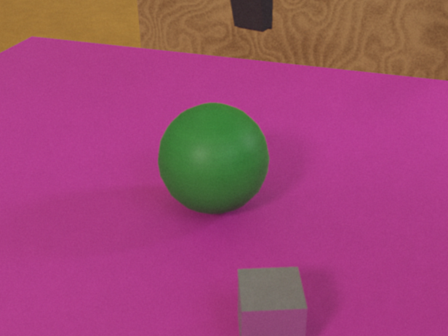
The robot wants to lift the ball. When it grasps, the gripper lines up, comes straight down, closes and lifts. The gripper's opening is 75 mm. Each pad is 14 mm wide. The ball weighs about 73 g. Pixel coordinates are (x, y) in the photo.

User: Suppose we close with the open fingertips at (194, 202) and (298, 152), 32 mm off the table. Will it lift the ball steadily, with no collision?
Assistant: No.
